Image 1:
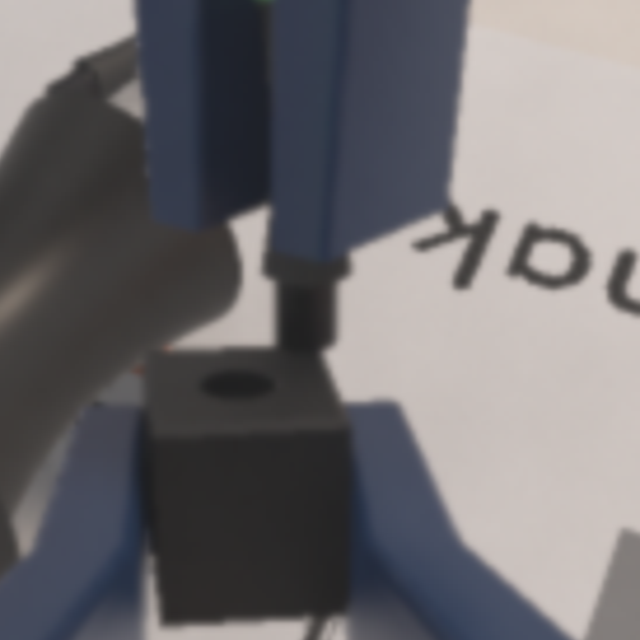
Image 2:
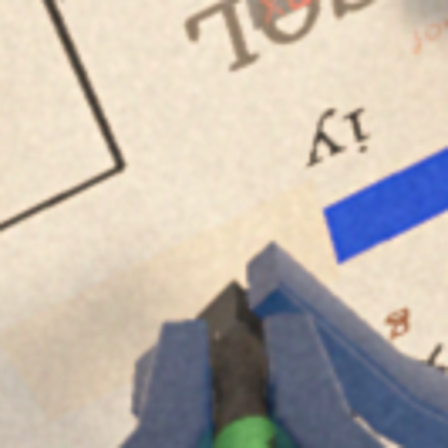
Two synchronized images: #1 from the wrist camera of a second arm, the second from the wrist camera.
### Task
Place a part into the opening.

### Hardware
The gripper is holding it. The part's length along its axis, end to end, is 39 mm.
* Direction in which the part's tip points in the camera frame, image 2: [-0.01, -0.43, 0.90]
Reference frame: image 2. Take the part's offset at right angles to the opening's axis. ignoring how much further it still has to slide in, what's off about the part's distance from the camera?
it's too close
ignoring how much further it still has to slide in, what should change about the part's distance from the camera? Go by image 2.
make it farther
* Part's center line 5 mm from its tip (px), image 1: x=306, y=281
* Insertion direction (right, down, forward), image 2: [-0.01, -0.43, 0.90]
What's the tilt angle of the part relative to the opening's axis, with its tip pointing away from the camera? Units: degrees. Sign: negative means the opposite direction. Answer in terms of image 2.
0
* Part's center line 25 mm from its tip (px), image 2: x=243, y=439
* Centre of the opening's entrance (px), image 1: x=238, y=383
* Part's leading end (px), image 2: x=235, y=340
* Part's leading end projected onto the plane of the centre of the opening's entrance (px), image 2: x=235, y=339
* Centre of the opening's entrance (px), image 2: x=246, y=410
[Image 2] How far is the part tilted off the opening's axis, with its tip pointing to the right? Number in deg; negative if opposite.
0
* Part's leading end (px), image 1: x=306, y=342
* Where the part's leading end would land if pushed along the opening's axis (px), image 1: x=306, y=344
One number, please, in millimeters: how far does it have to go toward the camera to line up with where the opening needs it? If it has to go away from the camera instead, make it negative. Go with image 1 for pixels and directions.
+8 mm
